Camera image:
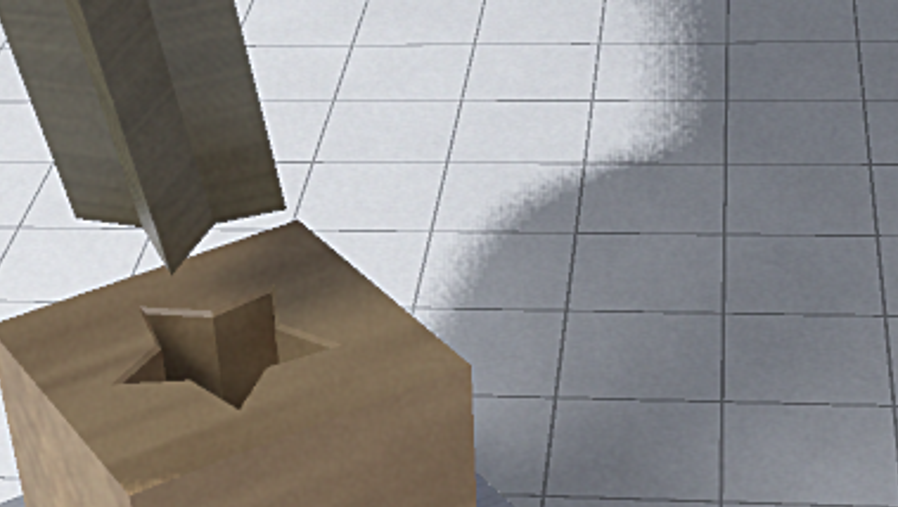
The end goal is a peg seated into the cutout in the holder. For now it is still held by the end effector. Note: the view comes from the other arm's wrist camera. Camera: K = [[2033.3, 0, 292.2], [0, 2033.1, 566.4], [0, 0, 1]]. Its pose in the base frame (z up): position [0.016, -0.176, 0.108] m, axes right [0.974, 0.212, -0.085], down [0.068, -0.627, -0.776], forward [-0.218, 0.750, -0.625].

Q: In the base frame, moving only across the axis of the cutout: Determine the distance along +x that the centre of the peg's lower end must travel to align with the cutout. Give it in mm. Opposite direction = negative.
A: +2.6
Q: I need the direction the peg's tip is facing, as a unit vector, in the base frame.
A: [0.01, 0.35, -0.94]
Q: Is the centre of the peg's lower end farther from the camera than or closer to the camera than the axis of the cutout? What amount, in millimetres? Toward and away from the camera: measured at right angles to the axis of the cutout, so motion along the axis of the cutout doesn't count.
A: 4.2 mm farther
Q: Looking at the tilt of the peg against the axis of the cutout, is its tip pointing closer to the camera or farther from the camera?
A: farther
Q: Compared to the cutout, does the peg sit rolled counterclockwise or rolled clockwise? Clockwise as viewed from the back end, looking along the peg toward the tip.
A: clockwise
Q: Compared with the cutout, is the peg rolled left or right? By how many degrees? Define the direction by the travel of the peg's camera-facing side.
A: 17.6 deg left
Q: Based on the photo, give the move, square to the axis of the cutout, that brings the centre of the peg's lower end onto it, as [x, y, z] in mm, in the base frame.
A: [2.6, -3.6, 0.0]
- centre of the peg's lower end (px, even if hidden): [185, 192]
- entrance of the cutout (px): [221, 344]
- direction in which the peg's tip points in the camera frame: [0.16, 0.51, 0.84]
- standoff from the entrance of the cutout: 12.8 mm
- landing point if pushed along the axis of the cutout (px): [202, 321]
